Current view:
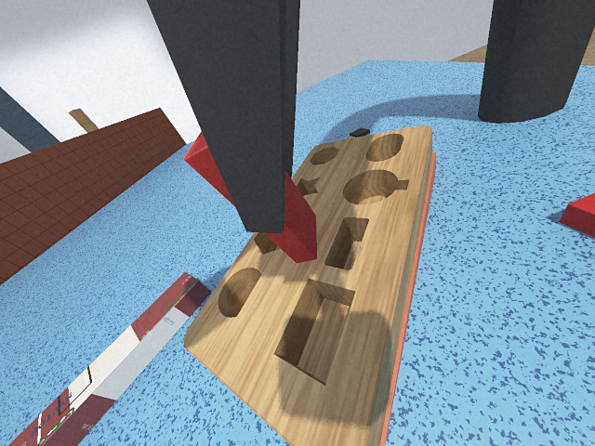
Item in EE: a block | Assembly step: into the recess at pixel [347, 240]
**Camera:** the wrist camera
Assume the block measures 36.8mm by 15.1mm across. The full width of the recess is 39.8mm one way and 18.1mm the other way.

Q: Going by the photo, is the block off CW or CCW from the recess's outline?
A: It's off 23° CCW.

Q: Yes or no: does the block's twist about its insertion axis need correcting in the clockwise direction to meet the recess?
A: Yes

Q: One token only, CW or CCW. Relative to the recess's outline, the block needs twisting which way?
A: CW

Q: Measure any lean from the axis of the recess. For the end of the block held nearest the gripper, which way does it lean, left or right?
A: left

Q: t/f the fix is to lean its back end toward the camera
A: false

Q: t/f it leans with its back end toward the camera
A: true

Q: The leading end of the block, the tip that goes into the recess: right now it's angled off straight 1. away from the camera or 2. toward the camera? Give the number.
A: 1

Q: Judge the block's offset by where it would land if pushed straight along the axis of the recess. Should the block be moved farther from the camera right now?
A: No

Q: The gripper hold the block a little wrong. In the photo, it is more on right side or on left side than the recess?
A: Left side

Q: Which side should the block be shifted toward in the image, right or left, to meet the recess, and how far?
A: Right, 22.8 mm

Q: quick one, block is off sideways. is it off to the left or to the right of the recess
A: to the left
